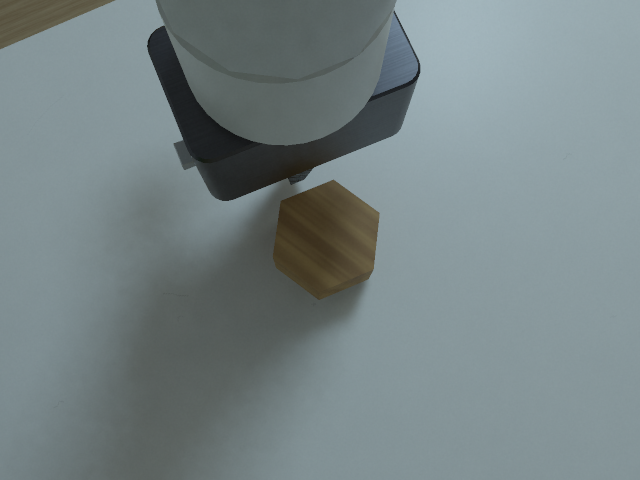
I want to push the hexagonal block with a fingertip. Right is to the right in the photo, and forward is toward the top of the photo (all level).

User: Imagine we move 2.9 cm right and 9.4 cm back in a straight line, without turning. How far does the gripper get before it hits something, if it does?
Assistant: About 0.9 cm
